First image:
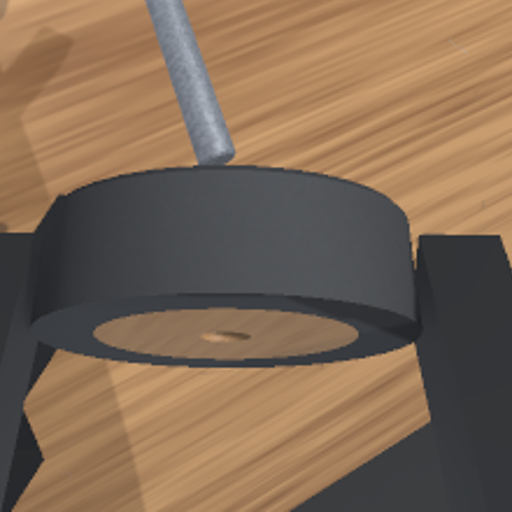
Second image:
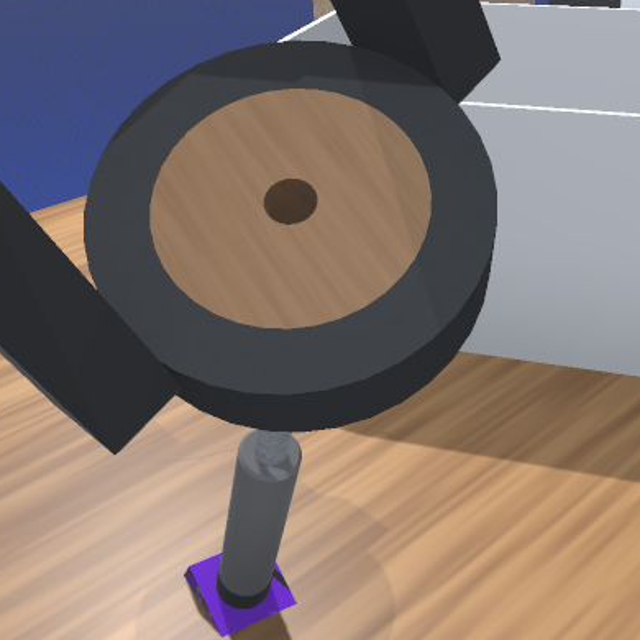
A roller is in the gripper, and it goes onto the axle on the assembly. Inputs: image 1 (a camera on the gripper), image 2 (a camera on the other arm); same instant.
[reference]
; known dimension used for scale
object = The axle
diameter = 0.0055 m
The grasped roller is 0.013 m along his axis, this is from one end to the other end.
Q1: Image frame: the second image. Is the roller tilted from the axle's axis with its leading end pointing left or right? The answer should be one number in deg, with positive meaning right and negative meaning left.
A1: 12
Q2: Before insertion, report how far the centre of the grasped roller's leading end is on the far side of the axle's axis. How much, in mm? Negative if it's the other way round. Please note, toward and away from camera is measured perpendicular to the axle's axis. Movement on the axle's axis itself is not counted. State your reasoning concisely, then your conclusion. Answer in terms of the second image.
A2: The second image: leading end at (303, 256), axle at (303, 290)
The first image: leading end at (225, 223), axle at (218, 161)
Let g be the gap along the axis, d the offset away from the second image's camera, and s the offset to the right in the second image
s ≈ -1.0 mm
In the second image it looks 4.3 mm out along the axis: 0.67 g + 0.74 d = 4.3
In the first image it looks 7.6 mm out along the axis: 0.96 g - 0.13 d + 0.25 s = 7.6
Solving: g = 8.0 mm, d = -1.4 mm
So: -1.4
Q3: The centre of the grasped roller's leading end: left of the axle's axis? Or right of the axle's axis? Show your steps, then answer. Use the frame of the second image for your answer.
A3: Leading end at (303, 256), axle at (303, 290)
Gap along the axis ≈ 8.0 mm
Pushed straight on, it lands at (295, 296)
Its miss has a component of 7.2 px left
Scale that way ≈ 7.41 px/mm
Offset = 7.2 / 7.41 = 1.0 mm
So: left
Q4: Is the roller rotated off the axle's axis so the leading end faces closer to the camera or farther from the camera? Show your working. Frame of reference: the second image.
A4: Leading end at (303, 256)
10 mm back along its center line: (293, 215)
If it were straight, that would be at (314, 200)
The difference has a component of 15.5 px closer to the camera
At about 5.74 px/mm, that's 15.5 / 5.74 = 2.7 mm
Its back end leans asin(2.7 / 10) = 16° that way, so its leading end points farther from the camera
So: farther
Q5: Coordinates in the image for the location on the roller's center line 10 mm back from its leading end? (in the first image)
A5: (225, 308)
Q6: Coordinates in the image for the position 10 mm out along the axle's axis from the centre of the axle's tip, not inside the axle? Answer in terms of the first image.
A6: (243, 234)
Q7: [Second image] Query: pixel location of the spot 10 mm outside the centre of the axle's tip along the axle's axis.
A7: (314, 239)
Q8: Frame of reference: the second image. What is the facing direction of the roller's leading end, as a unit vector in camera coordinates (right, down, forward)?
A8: [0.02, 0.43, 0.90]
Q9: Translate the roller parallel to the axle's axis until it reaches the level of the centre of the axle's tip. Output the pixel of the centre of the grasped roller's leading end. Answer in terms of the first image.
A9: (206, 165)
